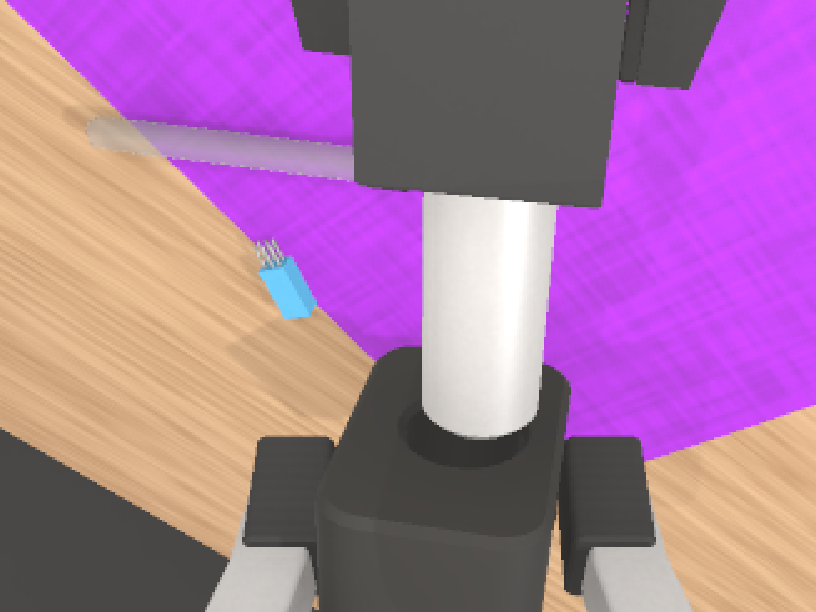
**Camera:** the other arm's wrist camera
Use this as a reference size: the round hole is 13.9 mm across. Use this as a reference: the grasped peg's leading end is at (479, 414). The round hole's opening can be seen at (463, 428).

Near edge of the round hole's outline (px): (460, 463)
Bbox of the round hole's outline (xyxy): [404, 396, 523, 463]
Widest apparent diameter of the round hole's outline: 118 px
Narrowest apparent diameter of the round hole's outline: 67 px
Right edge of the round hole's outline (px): (523, 432)
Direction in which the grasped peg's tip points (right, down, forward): [-0.03, 0.80, 0.61]

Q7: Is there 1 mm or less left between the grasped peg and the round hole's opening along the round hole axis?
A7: Yes
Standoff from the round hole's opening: 0 mm
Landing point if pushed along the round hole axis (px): (478, 417)

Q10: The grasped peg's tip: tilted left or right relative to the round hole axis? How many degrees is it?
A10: Right, 1°

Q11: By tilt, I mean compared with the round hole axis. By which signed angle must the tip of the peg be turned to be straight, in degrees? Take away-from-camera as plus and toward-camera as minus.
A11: -3°

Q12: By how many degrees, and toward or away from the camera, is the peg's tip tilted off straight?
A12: 3 degrees, away from the camera.

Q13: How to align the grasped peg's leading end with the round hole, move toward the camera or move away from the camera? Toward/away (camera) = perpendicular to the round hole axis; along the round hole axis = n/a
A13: Toward

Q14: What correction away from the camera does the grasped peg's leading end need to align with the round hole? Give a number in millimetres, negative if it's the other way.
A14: -2

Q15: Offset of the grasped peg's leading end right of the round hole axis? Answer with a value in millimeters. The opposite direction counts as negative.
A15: +2

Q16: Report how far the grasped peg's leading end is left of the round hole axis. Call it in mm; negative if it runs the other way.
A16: -2
